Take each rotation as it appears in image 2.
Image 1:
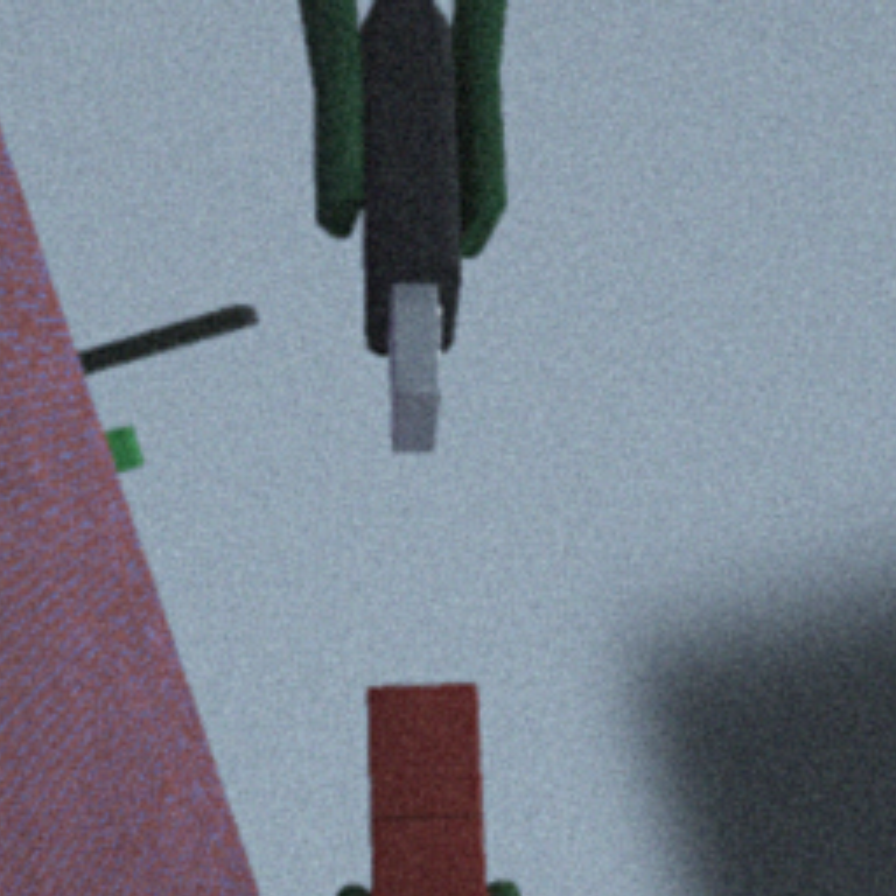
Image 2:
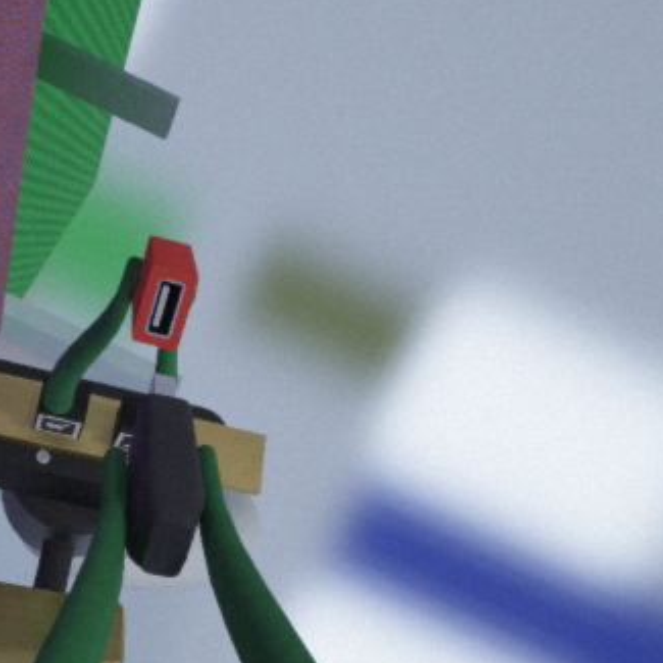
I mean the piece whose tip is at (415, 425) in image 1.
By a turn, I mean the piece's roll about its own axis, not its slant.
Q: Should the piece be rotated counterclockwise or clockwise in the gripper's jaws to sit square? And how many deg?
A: Counterclockwise, 14°
